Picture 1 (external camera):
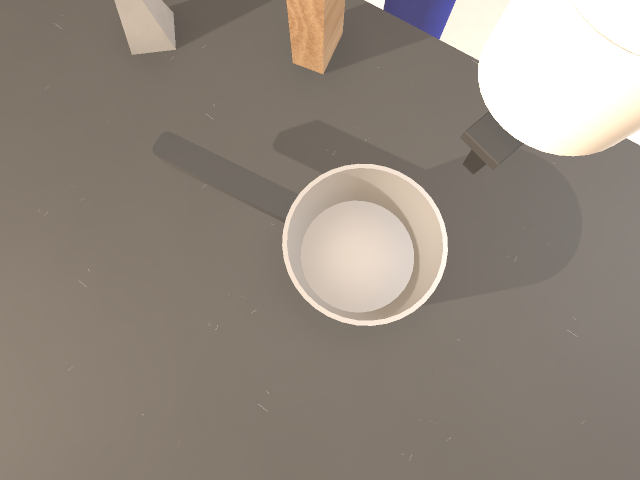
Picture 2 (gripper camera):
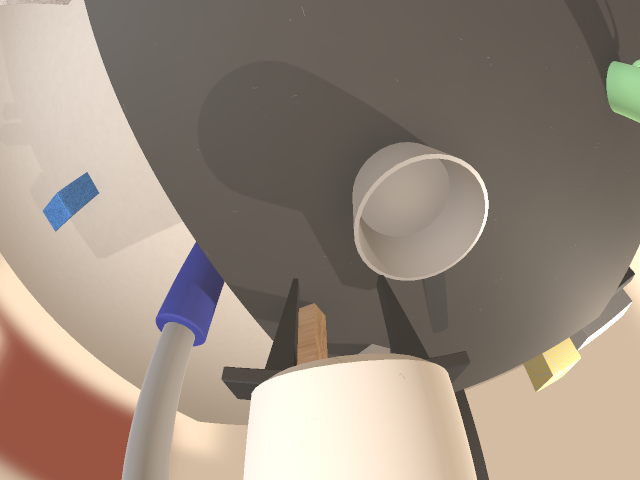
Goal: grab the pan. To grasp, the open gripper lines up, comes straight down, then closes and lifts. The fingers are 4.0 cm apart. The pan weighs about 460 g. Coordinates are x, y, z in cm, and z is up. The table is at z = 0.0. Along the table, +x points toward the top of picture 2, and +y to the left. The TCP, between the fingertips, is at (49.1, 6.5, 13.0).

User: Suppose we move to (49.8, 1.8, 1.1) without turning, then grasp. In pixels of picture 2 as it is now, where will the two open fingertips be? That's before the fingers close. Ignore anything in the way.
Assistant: (356, 179) and (399, 179)

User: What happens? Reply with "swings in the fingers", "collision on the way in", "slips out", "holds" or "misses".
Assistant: collision on the way in

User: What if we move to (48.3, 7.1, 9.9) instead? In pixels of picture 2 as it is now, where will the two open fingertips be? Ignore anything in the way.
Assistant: (290, 256) and (355, 253)

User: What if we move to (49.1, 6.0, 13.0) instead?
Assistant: (308, 283) and (386, 279)
